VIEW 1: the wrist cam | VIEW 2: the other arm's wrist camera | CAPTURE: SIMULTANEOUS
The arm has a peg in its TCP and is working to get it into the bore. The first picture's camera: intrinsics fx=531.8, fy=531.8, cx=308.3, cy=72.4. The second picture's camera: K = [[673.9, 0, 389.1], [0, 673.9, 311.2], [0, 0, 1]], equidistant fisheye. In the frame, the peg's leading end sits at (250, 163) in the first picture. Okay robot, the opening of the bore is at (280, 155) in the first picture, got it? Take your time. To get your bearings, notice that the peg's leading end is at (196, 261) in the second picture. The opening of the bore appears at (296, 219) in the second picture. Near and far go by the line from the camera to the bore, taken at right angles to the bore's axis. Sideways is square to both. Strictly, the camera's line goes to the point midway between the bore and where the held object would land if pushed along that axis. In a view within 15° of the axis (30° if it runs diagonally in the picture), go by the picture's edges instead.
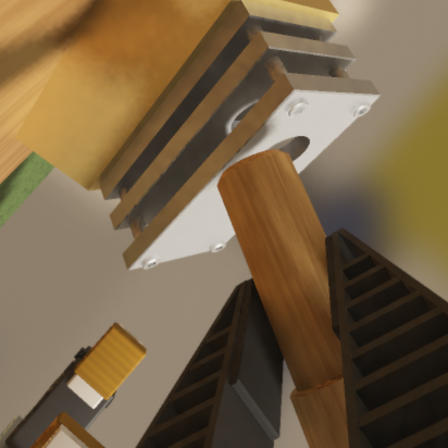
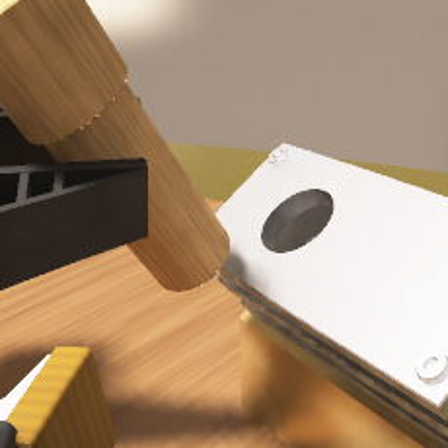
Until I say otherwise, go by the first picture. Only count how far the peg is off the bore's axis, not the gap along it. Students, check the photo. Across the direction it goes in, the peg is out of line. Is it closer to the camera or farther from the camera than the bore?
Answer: Closer
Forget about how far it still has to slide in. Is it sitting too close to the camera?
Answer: Yes
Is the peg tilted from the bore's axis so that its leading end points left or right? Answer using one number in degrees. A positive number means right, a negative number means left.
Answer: 3.7
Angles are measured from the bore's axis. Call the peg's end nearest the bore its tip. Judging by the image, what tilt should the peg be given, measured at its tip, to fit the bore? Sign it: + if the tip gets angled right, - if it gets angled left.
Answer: -3.7°
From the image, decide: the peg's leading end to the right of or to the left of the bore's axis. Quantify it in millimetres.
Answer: 8.5 mm left
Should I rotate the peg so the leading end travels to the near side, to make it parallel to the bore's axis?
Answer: No
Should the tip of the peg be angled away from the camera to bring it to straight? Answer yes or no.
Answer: yes
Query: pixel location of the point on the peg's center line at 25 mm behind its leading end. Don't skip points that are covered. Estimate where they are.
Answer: (289, 256)
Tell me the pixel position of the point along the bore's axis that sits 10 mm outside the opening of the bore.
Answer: (295, 183)
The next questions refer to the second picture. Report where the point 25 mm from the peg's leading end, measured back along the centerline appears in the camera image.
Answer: (143, 192)
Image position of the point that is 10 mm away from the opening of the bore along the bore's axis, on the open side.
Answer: (275, 192)
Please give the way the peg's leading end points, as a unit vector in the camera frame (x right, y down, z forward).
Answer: [0.27, 0.55, 0.79]
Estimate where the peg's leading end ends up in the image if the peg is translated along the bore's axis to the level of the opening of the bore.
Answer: (213, 279)
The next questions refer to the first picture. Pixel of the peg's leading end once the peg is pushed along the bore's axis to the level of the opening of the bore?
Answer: (239, 140)
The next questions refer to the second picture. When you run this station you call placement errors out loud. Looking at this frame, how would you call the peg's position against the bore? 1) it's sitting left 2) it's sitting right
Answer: 1
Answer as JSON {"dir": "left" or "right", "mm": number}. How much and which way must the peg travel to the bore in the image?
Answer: {"dir": "right", "mm": 24.9}
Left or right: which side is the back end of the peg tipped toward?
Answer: Right
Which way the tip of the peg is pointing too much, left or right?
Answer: It points too much to the left.
